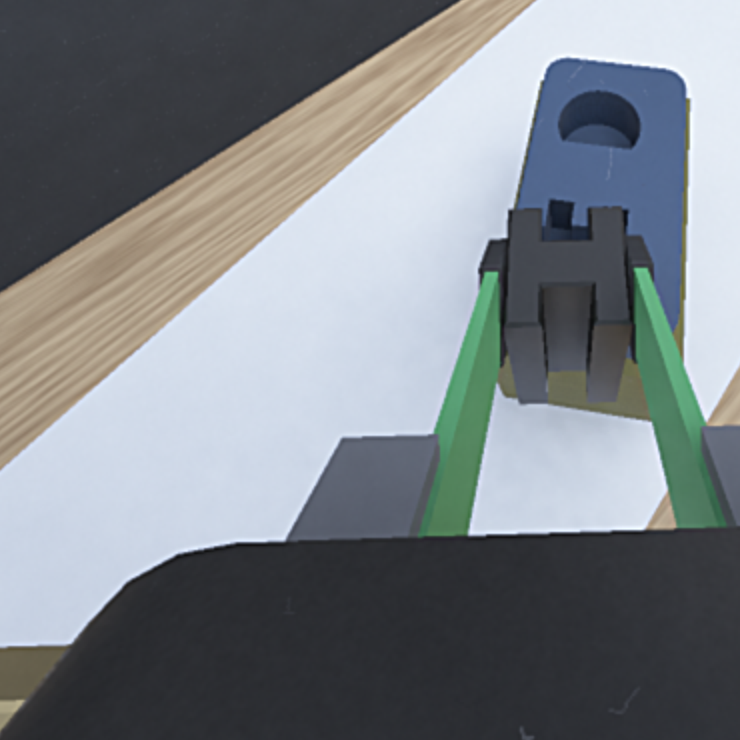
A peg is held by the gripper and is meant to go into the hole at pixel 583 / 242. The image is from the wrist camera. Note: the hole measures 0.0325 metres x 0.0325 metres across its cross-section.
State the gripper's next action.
Swing the peg's top 5 degrees toward the viewer, pivoting on its bottom. Roll it 10 degrees clockwise, as seen from its top. Move the peg 5.6 mm to the right and 40.1 mm away from the viewer. Then slide it straight in.
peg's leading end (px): (566, 352)
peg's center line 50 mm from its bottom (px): (566, 295)
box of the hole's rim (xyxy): [535, 199, 628, 290]
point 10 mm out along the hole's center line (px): (584, 232)
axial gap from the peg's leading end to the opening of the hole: 4.7 mm
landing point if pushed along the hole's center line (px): (566, 355)
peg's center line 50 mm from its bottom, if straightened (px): (565, 310)
